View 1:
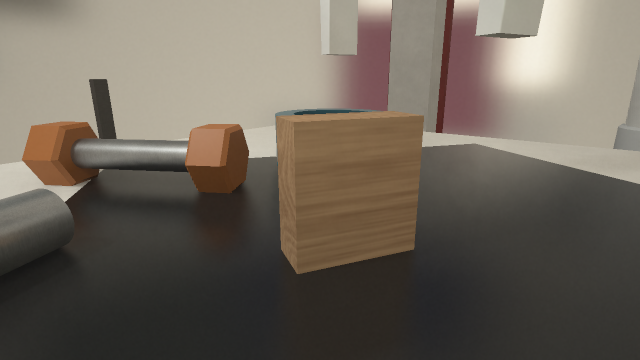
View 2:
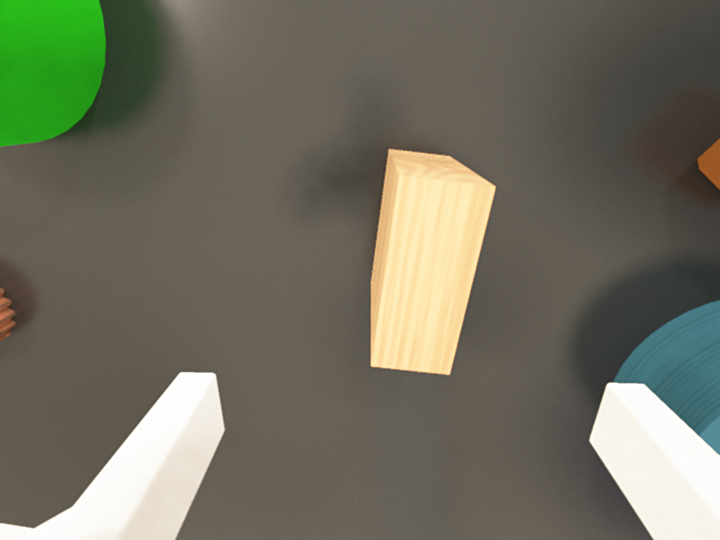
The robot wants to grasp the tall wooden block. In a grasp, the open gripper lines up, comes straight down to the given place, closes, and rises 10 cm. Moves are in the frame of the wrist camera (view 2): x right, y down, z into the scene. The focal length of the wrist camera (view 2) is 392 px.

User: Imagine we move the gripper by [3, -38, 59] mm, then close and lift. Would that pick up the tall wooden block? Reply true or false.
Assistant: true

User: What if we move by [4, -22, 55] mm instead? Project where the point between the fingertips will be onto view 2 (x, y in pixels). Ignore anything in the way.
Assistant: [399, 299]

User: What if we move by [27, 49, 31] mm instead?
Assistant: [477, 528]

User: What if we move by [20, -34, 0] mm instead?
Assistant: [491, 265]

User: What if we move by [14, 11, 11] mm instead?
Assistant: [452, 433]

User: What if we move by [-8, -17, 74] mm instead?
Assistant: [367, 307]

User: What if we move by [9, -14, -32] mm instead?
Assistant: [489, 388]

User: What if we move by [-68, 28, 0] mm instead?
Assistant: [127, 523]

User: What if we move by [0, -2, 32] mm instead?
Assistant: [395, 366]
